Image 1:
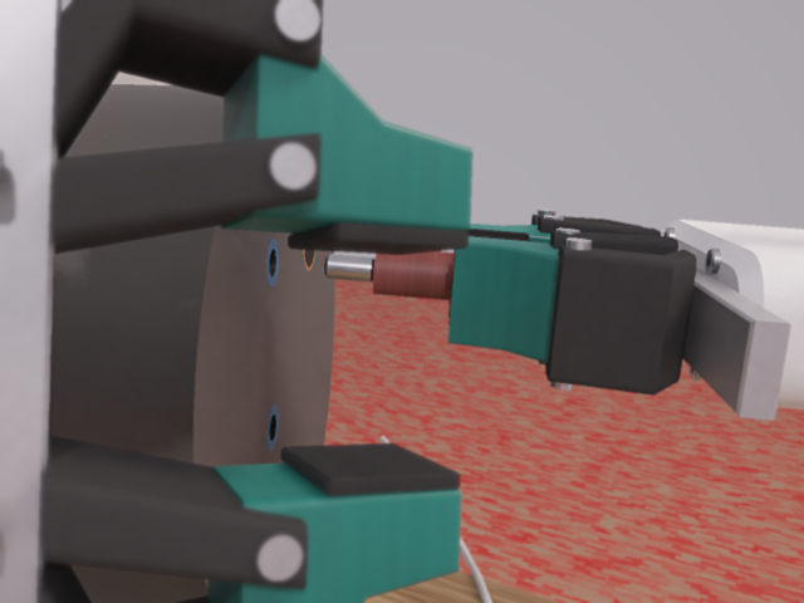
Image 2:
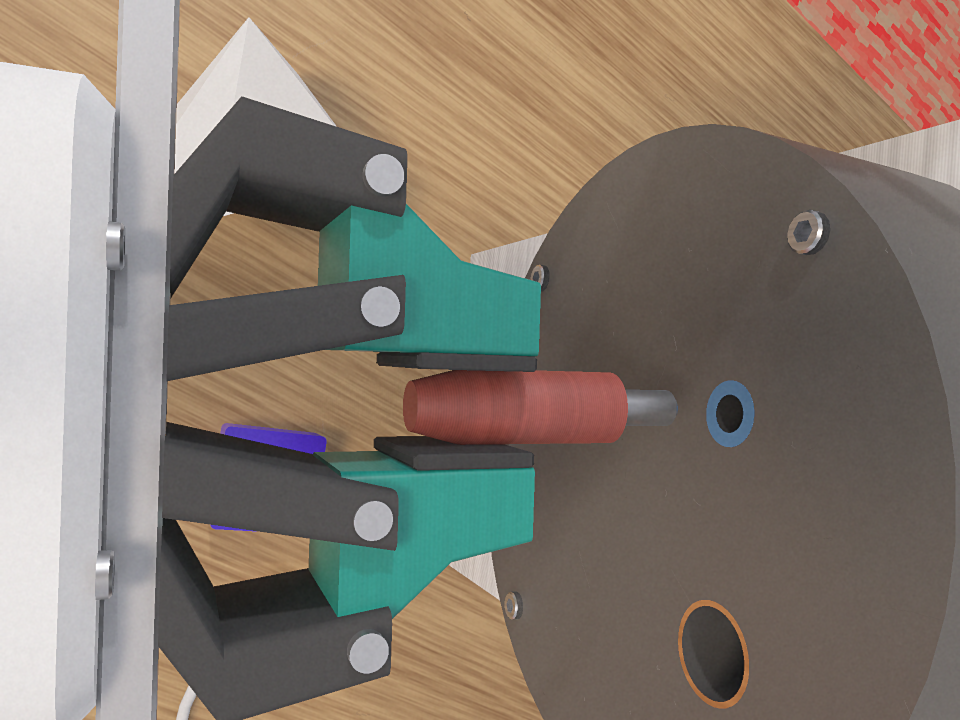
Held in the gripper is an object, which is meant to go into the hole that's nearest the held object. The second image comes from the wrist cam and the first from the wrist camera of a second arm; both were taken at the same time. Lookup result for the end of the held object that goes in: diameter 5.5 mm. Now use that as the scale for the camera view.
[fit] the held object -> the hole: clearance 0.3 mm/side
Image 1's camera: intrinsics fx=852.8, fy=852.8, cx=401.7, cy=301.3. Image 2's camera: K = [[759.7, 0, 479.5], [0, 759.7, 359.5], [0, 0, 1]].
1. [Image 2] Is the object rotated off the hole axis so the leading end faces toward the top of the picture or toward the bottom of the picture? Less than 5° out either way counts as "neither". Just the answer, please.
neither
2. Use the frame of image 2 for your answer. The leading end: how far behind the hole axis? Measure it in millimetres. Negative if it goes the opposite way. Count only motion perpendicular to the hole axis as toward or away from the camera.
0
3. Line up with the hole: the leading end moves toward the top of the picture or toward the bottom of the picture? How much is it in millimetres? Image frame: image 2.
0 mm
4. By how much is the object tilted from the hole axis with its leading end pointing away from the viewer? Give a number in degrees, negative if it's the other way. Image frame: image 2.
-3
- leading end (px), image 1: (325, 266)
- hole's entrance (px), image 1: (272, 262)
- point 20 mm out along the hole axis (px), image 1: (362, 267)
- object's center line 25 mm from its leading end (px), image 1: (439, 275)
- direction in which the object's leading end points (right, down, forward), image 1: [-1.00, -0.08, 0.04]
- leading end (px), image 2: (670, 408)
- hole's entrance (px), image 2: (729, 413)
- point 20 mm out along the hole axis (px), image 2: (626, 406)
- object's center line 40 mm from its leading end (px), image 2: (421, 406)
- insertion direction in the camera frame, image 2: [0.91, 0.08, 0.41]
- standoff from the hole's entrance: 12 mm
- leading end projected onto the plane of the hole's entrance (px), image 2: (729, 412)
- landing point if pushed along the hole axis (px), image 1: (272, 263)
